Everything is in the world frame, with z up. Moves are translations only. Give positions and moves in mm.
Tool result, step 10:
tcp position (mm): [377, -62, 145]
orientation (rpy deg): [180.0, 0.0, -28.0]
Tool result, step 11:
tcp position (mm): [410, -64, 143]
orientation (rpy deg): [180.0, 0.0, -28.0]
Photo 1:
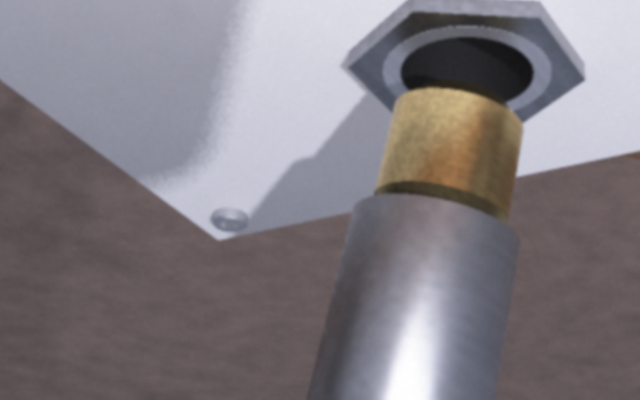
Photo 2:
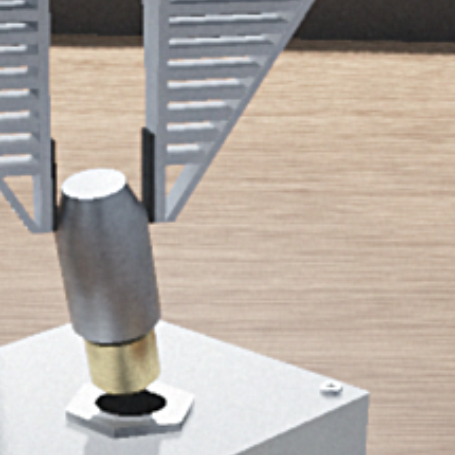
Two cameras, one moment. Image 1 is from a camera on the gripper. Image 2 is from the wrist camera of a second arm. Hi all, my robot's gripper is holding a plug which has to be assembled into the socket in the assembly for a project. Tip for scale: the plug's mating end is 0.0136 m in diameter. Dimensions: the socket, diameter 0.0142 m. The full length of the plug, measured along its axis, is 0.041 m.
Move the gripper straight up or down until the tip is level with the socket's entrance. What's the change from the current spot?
[0, 0, -4]

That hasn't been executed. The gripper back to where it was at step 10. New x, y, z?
[377, -62, 145]

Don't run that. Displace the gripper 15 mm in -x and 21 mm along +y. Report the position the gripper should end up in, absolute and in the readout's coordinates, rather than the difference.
[395, -43, 143]
